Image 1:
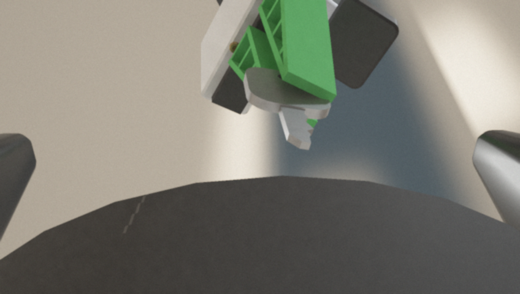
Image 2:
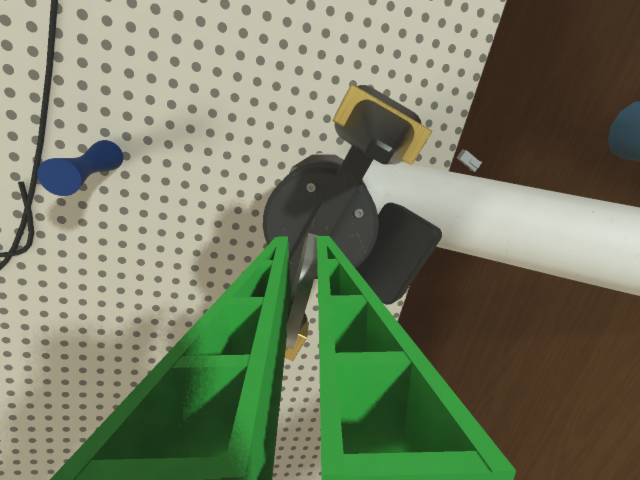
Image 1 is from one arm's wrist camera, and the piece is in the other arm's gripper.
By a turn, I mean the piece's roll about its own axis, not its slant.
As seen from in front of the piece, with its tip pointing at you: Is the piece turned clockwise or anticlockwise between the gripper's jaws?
Anticlockwise
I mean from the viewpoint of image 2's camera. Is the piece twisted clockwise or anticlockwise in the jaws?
Clockwise
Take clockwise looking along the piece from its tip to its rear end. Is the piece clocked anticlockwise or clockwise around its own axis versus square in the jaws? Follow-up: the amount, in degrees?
Anticlockwise, 15.9 degrees
